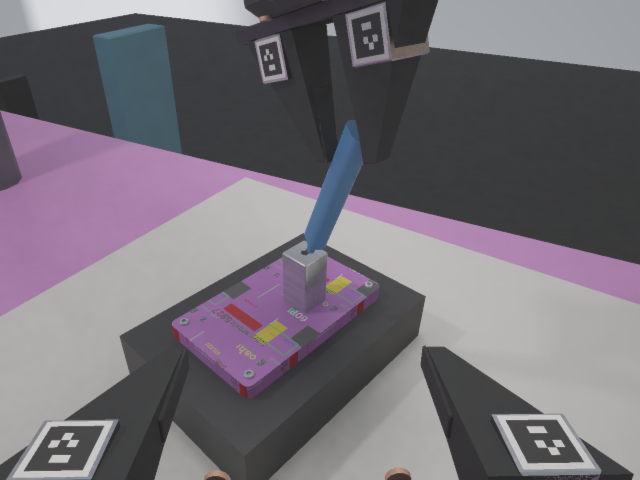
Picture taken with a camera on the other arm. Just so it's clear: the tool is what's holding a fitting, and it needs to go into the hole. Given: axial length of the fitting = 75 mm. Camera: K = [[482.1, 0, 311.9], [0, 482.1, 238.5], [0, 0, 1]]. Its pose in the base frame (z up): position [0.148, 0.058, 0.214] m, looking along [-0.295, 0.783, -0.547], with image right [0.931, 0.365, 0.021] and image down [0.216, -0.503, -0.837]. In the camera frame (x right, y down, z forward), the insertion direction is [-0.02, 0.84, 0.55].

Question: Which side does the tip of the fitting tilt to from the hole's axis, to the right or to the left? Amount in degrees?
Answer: Left, 14°
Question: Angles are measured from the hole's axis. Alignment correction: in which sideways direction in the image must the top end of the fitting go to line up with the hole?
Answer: Left
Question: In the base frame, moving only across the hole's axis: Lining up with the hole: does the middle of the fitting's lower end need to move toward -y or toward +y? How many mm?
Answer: +y, 6.1 mm
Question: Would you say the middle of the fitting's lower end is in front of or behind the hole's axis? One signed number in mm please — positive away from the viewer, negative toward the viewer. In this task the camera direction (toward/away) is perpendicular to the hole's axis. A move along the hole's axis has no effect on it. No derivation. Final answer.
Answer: -7.6
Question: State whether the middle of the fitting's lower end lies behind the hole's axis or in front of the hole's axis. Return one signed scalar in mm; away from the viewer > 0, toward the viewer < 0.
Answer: -7.6
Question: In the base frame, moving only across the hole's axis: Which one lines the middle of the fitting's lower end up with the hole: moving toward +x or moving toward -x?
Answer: -x
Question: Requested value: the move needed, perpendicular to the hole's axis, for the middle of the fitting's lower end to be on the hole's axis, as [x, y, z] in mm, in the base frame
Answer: [-5.2, 6.1, 0.0]
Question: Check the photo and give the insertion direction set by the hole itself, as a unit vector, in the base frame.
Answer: [0.00, 0.00, -1.00]
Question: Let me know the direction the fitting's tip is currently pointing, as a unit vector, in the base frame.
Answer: [-0.32, 0.17, -0.93]
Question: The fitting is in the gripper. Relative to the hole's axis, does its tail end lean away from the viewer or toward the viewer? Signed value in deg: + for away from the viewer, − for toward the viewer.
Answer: -17
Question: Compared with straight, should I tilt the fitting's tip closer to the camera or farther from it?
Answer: Closer to the camera.
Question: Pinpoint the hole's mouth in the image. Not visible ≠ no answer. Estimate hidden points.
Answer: (305, 252)
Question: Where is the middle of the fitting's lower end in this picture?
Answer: (310, 250)
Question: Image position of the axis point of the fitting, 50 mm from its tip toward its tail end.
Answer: (340, 178)
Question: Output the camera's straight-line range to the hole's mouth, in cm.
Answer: 24.9 cm
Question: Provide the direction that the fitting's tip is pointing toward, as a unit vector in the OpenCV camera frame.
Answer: [-0.25, 0.62, 0.74]
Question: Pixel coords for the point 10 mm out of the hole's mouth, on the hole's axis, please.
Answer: (305, 236)
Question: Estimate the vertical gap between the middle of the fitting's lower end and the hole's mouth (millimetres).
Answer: 6.6 mm
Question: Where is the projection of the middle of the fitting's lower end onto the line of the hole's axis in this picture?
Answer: (305, 242)
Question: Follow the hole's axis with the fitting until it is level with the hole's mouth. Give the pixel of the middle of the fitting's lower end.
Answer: (310, 261)
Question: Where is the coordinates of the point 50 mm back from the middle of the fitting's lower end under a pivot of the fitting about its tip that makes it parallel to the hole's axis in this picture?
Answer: (312, 156)
